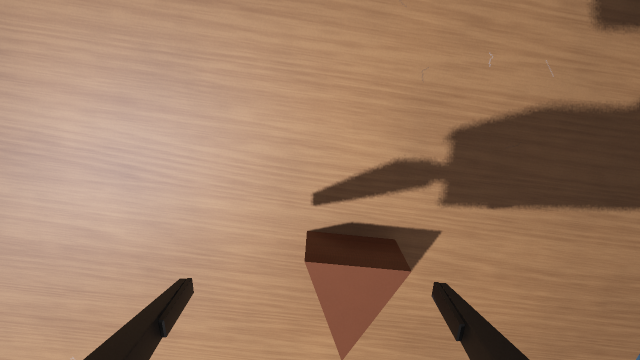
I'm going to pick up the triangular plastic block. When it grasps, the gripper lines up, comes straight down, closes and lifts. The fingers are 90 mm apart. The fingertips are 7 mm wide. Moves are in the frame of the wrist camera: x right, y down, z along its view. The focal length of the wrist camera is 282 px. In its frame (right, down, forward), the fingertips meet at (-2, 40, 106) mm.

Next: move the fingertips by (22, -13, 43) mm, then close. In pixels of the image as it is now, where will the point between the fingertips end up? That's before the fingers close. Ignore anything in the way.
(356, 231)

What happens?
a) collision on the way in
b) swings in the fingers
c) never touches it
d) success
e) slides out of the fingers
c
